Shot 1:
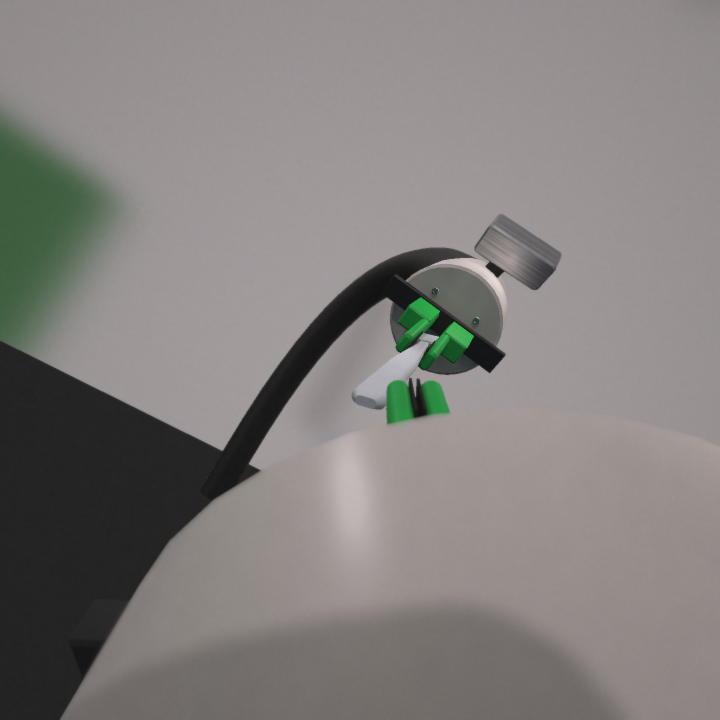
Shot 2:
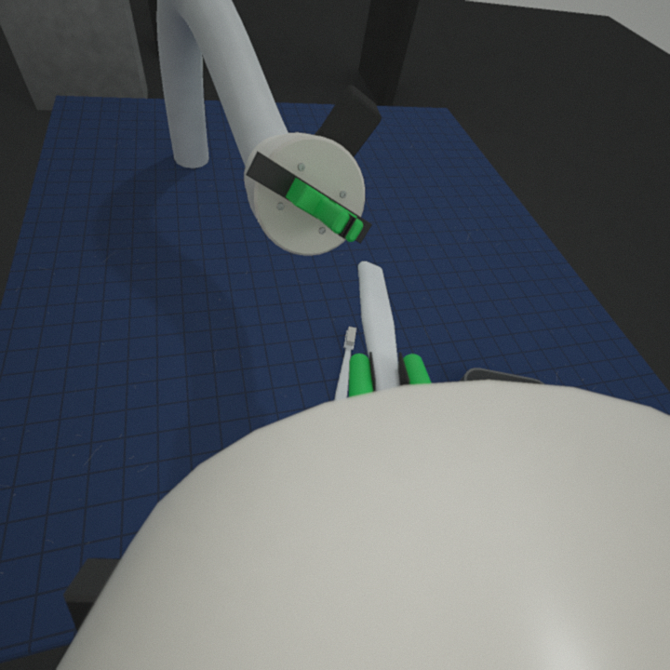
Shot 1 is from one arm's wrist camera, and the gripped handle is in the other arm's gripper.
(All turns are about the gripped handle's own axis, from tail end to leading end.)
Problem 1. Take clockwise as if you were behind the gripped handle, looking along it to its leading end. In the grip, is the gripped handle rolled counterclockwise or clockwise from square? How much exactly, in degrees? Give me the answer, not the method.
clockwise, 23 degrees
